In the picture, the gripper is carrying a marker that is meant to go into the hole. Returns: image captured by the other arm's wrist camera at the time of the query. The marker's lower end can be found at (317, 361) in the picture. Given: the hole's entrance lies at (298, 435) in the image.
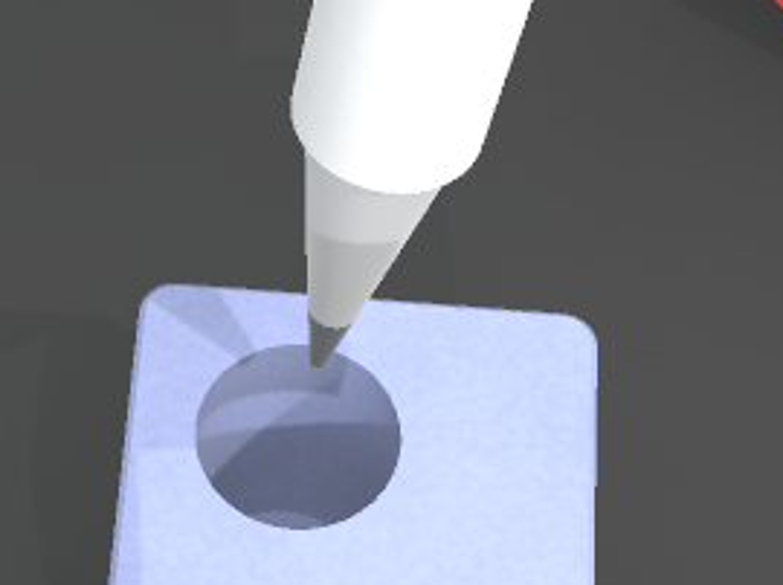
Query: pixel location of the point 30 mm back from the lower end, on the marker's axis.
(391, 102)
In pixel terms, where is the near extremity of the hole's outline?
(286, 528)
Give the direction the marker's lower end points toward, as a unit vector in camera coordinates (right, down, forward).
[-0.10, 0.52, 0.85]
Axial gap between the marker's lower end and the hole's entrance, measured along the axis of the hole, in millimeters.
6.8 mm
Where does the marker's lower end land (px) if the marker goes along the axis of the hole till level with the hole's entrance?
(312, 400)
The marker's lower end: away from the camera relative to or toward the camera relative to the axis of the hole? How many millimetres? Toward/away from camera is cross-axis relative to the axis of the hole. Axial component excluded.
away, 3.2 mm
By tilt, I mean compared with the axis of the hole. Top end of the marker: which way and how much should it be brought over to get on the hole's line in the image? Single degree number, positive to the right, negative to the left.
-5°
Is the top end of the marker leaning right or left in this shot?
Right.
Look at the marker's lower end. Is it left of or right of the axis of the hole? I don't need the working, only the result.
right
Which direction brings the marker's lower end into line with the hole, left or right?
left
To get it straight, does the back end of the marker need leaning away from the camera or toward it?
Toward the camera
